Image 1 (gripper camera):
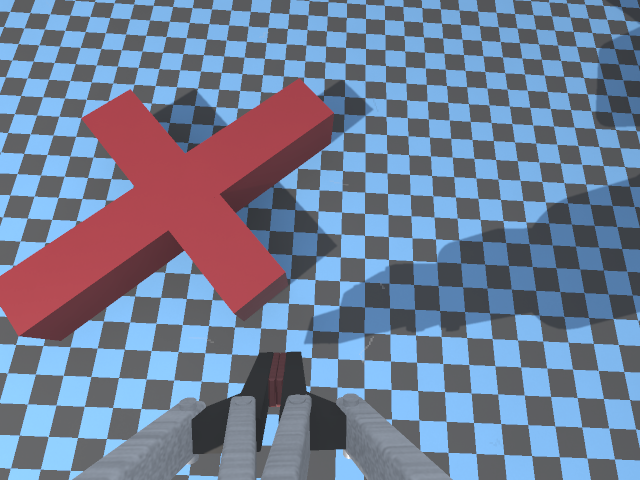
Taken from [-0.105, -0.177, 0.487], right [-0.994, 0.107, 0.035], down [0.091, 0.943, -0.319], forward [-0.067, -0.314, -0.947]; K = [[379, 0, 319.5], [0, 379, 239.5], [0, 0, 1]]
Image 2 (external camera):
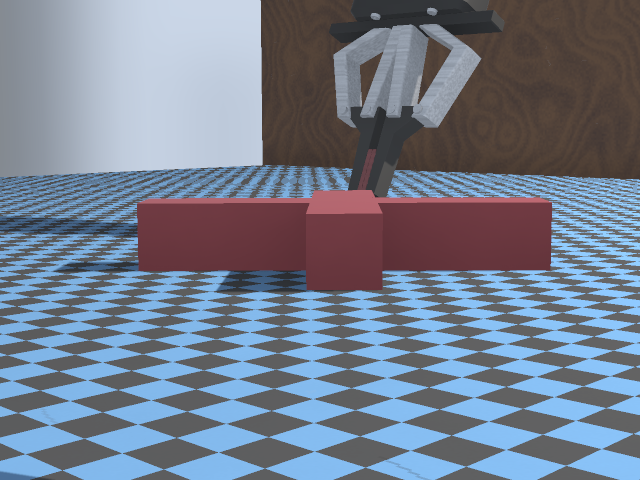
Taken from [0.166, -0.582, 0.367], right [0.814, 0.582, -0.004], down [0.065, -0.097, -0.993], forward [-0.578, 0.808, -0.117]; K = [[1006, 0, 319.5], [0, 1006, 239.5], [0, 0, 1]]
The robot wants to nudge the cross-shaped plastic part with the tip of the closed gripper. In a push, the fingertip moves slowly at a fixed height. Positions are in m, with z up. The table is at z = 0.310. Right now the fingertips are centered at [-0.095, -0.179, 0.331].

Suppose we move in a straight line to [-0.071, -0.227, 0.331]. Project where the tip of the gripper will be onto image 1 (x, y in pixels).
[213, 252]

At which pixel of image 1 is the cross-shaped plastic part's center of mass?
[186, 202]

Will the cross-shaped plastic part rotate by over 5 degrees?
No

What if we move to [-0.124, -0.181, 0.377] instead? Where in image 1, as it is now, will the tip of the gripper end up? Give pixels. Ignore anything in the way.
[371, 346]

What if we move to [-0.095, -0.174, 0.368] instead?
[273, 381]
